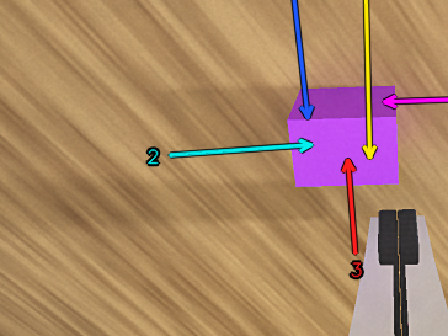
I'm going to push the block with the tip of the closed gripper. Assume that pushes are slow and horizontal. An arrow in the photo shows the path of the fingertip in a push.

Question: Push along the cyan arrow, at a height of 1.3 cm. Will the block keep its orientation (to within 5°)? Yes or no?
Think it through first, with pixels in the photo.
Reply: The push goes from [170, 155] to [310, 144].
In the photo, it goes mostly right.
The center of mass is at [347, 134]. Projected to the push's height, it's at [346, 142].
The push's line passes through the center of mass.
Pushing right, through the center of mass, slides it with almost no turn.
Answer: Yes
